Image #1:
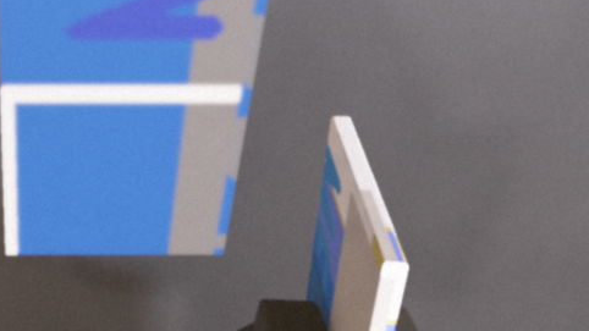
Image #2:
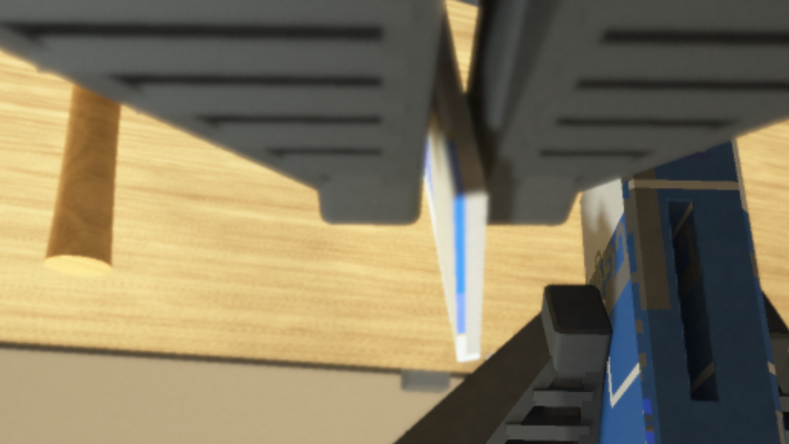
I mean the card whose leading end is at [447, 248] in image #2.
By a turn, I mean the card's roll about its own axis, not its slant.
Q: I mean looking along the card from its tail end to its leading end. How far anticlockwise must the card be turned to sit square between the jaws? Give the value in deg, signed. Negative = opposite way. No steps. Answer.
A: -8
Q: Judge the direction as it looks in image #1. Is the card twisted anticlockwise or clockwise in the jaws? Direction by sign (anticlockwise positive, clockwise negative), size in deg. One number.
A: -8
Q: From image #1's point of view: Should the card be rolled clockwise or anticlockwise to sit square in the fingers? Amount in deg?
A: Anticlockwise, 8 degrees
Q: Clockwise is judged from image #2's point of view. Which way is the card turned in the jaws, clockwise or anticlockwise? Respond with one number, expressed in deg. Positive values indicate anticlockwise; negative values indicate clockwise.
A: 8
